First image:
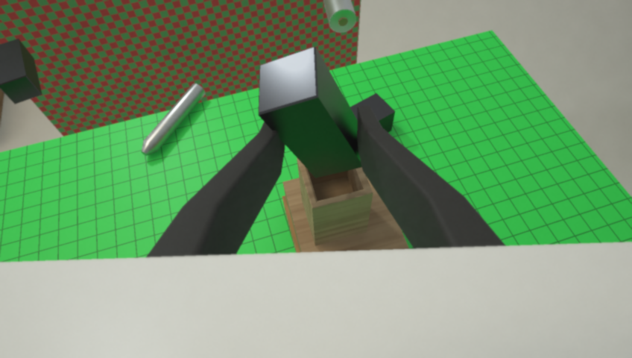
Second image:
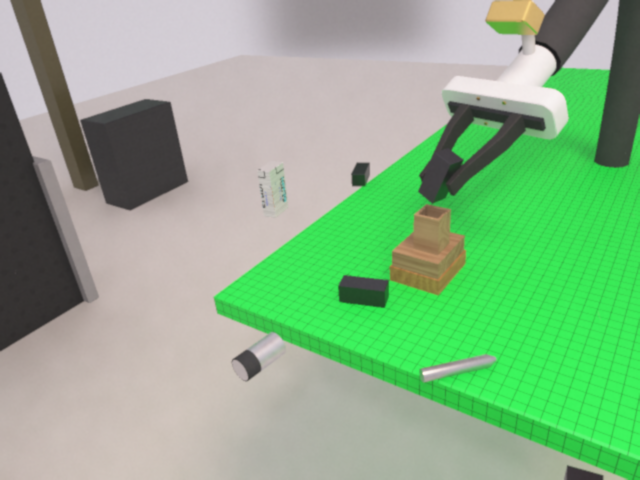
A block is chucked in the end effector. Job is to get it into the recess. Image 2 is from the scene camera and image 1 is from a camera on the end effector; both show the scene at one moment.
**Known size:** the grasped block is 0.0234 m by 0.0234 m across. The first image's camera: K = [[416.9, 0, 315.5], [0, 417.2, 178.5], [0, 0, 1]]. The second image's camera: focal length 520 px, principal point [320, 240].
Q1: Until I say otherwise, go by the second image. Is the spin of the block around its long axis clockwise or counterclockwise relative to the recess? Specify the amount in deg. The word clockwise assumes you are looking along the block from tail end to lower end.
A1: Clockwise, 14°
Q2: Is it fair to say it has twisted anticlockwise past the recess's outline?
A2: No
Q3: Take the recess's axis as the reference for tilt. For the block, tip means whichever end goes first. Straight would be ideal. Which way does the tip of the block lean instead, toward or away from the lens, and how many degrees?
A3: Away from the lens, 10°
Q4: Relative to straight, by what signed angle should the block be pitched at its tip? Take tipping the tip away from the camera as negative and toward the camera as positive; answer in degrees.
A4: +10°
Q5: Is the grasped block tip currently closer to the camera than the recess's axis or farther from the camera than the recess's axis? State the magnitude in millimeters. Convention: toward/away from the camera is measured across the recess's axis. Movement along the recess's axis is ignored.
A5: Farther, 1.2 mm
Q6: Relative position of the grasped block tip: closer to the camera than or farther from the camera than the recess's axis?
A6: Farther
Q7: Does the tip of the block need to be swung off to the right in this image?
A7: Yes.
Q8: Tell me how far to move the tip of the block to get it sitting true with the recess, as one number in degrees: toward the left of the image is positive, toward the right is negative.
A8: -19°
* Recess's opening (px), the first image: [333, 174]
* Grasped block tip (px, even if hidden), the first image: [338, 151]
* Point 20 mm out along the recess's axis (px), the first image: [334, 151]
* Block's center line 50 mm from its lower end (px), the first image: [292, 87]
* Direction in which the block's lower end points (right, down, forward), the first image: [0.38, 0.42, 0.82]
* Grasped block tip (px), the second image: [431, 195]
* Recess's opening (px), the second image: [432, 211]
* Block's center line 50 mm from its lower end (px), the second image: [447, 159]
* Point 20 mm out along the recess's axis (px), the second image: [432, 196]
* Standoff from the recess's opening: 20.2 mm
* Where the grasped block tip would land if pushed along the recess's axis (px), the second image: [431, 211]
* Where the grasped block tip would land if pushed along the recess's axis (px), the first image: [337, 174]
